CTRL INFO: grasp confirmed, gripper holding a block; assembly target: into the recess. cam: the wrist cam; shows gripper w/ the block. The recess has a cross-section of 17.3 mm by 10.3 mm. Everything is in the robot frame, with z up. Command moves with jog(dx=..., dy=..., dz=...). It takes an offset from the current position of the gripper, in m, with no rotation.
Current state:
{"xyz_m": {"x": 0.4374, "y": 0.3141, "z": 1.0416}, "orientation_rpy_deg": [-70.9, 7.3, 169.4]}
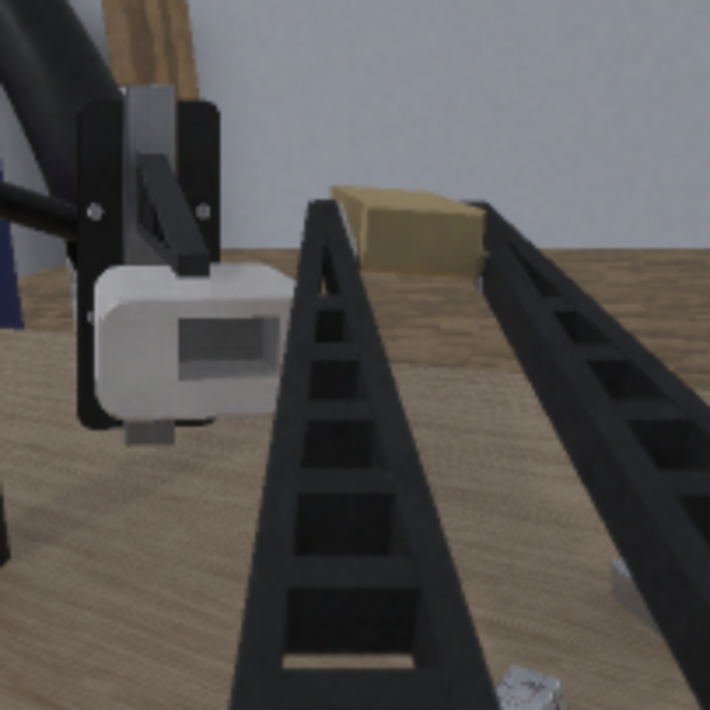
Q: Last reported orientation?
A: [-70.9, 7.3, 169.4]
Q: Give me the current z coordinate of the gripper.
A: 1.0416 m
